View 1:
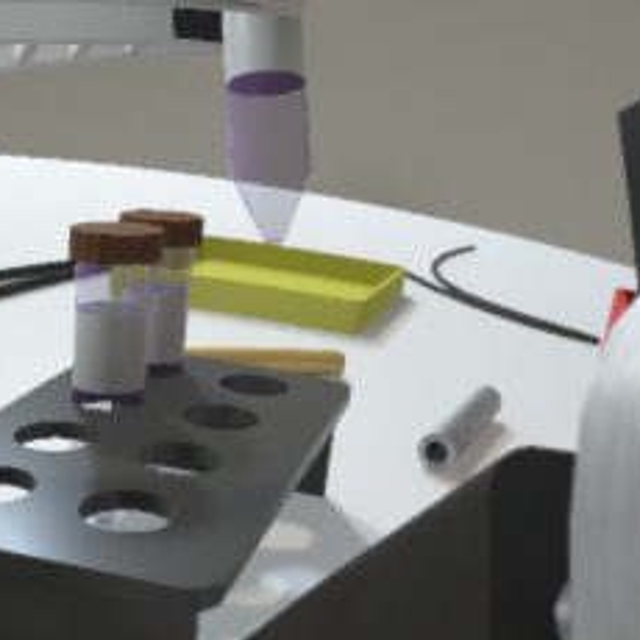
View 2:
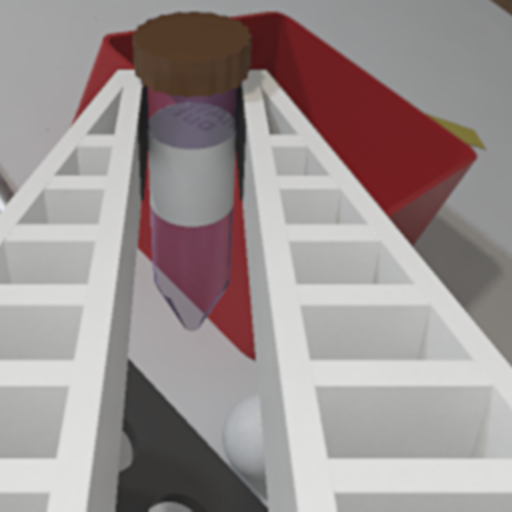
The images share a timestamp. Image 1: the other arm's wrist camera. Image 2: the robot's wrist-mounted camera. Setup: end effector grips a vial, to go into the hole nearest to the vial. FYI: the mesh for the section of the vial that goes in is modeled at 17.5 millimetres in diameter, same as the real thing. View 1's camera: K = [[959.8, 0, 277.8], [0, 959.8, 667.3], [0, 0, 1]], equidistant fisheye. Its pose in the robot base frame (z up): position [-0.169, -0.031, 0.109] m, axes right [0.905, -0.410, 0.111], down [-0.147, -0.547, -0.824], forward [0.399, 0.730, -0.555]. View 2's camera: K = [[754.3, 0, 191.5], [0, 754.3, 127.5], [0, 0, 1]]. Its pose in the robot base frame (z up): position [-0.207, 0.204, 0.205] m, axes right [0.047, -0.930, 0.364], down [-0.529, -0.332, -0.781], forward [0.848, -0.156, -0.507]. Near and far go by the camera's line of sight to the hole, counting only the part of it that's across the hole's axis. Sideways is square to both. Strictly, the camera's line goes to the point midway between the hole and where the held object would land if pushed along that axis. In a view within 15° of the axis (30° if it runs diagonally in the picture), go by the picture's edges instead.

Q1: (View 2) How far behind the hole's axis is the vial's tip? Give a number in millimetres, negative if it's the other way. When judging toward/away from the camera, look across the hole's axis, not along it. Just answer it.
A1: +7.2
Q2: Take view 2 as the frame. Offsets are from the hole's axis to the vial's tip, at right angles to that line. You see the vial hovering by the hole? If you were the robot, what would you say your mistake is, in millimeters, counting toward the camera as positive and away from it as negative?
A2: -7.2 mm
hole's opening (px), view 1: [221, 416]
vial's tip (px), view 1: [274, 241]
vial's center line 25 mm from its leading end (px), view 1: [268, 134]
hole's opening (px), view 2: [104, 439]
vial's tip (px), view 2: [191, 324]
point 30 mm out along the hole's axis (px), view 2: [142, 368]
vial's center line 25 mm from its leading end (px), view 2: [191, 244]
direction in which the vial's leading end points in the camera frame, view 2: [0.00, 0.85, 0.53]
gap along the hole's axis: 43.6 mm
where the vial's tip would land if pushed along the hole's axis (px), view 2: [132, 429]
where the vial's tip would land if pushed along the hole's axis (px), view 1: [253, 426]
